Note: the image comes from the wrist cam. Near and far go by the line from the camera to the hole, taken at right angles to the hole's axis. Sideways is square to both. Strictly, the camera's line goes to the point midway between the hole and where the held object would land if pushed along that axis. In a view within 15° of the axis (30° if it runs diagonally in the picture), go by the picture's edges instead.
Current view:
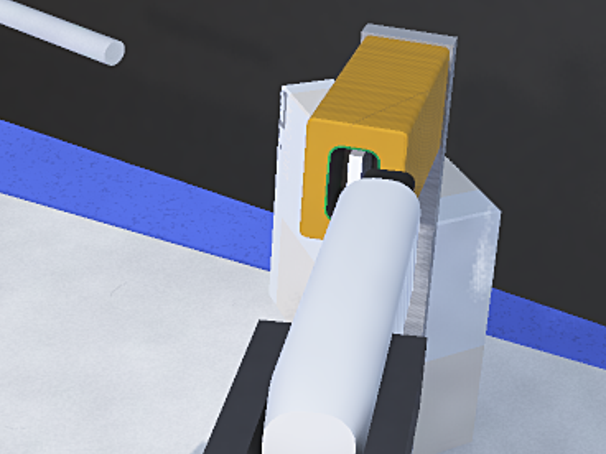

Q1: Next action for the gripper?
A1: Swing the grasped object's tail end 5° left, pivoting on its tip. Move the grasped object 6 mm left and 14 mm away from the camera. Then slide it straight in.
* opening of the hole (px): (352, 186)
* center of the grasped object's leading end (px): (386, 209)
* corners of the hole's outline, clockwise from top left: (331, 145), (379, 153), (372, 226), (325, 219)
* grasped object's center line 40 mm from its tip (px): (326, 412)
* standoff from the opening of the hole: 24 mm
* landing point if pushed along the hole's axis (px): (423, 130)
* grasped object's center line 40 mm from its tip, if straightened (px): (292, 408)
